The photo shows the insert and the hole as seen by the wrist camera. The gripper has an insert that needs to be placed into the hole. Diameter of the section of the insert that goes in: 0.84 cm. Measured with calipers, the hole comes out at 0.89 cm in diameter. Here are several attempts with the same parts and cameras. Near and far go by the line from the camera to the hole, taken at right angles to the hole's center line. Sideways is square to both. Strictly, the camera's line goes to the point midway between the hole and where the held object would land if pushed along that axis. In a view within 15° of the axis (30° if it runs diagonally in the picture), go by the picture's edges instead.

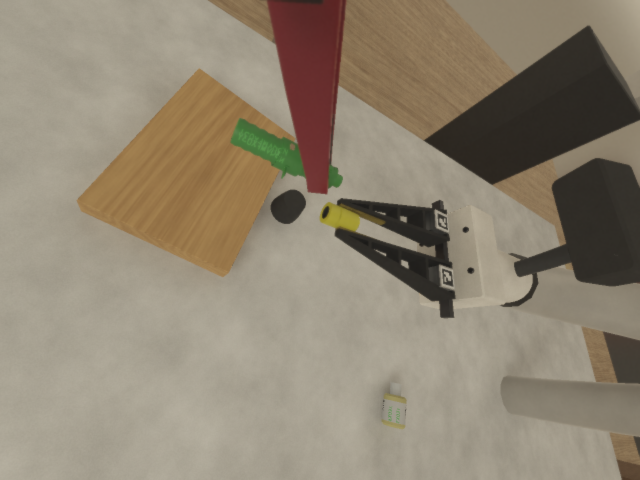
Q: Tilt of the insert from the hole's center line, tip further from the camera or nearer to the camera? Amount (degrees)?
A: nearer, 1°
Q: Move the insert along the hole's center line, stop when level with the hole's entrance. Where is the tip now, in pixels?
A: (339, 181)

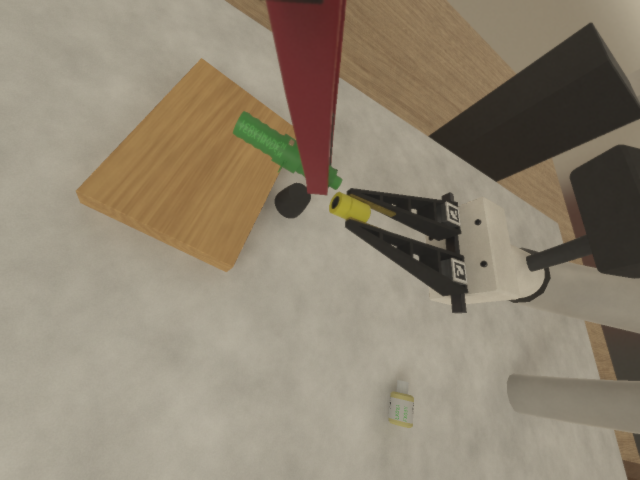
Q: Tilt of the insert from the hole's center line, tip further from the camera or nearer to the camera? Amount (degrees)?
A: nearer, 10°
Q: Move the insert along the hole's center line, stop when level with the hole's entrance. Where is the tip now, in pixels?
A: (340, 185)

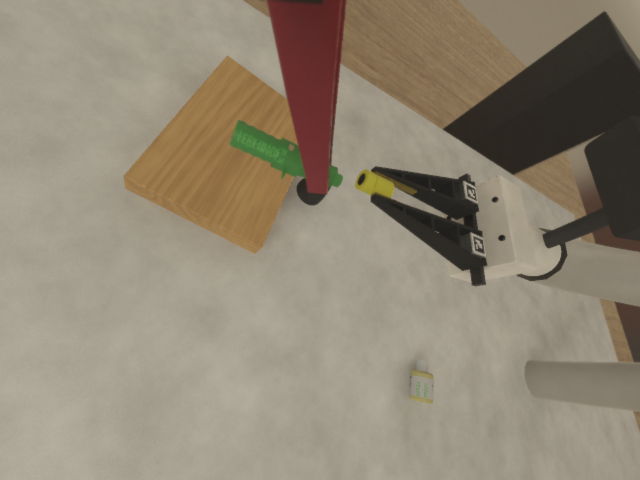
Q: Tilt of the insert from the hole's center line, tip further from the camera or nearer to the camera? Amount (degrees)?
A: 0°
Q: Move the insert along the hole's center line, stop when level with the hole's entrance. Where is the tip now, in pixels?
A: (360, 191)

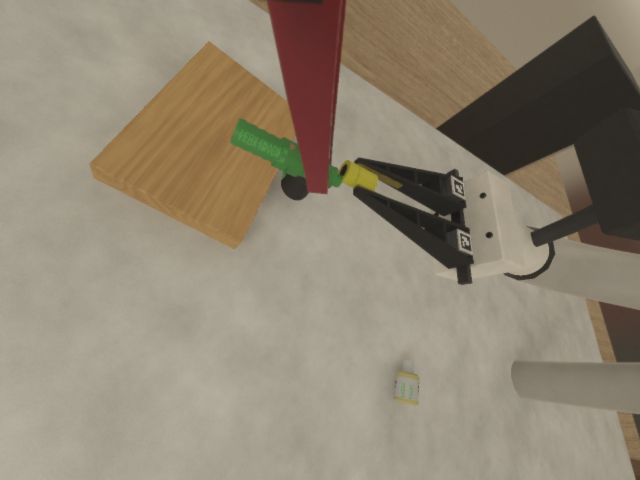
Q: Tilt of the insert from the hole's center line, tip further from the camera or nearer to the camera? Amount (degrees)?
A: 0°
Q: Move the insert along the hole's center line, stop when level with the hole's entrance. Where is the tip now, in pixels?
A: (339, 181)

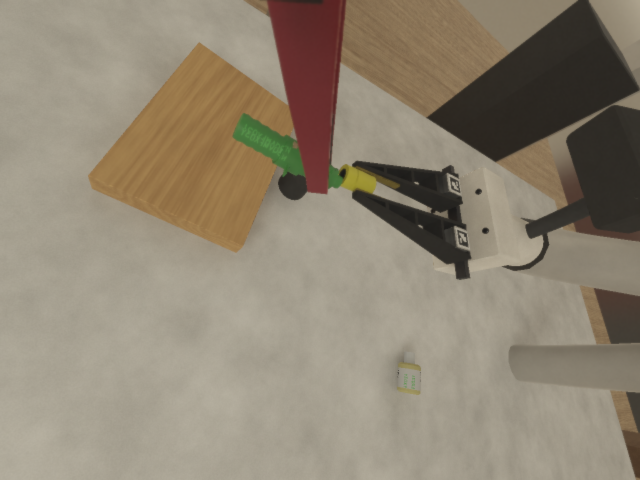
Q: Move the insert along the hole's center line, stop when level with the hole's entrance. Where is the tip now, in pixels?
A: (340, 183)

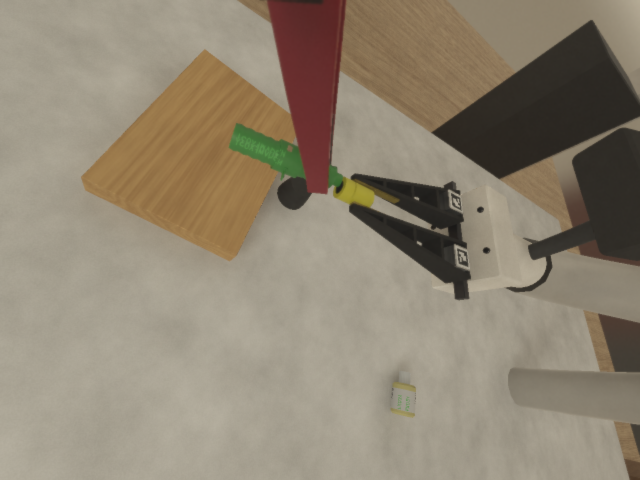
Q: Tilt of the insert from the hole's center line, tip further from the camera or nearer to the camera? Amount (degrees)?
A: nearer, 2°
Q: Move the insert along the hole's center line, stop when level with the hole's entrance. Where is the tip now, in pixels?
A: (340, 181)

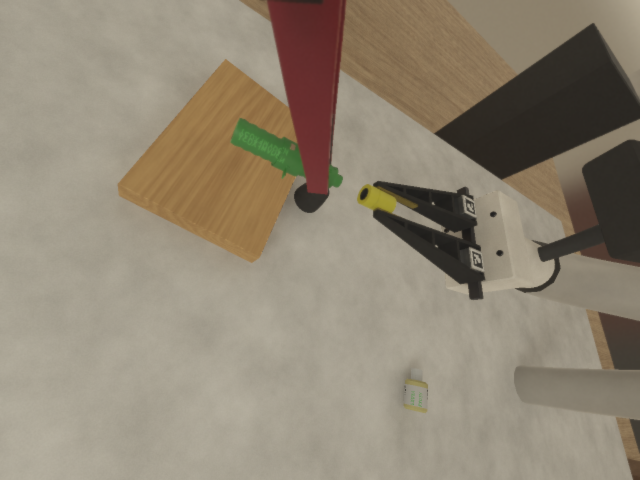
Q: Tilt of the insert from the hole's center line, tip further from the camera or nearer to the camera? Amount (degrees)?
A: 0°
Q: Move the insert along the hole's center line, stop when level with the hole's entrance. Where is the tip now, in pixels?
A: (363, 194)

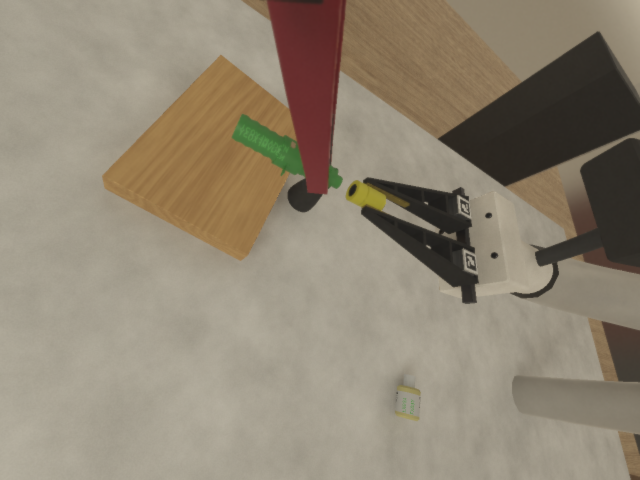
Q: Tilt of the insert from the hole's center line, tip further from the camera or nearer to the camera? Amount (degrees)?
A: nearer, 1°
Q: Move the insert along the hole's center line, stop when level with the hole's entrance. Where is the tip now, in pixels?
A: (351, 189)
